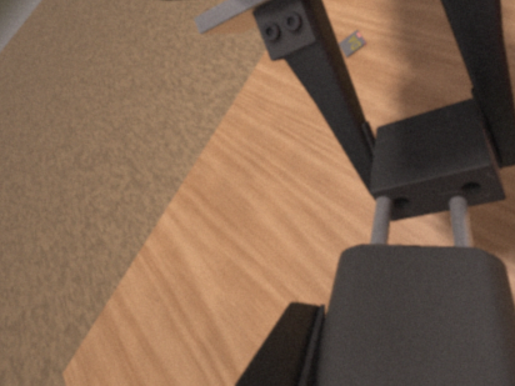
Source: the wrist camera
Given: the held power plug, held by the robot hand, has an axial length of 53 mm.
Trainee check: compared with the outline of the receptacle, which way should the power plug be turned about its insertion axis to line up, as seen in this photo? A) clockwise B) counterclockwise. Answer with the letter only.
B
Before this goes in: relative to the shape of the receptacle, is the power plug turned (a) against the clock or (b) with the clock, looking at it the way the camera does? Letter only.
b
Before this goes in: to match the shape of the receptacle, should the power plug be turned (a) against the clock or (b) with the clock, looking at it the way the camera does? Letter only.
a
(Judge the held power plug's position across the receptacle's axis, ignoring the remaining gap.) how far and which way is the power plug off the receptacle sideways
4 mm left
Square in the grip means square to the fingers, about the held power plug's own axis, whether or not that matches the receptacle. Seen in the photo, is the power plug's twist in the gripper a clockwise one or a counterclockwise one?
It's a counterclockwise twist.
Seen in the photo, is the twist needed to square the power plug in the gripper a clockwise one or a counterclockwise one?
It's a clockwise twist.
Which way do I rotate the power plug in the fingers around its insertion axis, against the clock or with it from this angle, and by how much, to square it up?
With the clock, 11°
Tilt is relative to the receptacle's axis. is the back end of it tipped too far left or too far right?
left
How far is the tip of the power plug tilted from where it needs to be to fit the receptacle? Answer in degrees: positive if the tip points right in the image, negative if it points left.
+2°
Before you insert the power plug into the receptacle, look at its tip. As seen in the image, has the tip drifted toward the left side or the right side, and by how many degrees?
The right side, 2 degrees
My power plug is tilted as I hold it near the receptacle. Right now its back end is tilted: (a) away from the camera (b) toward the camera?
b
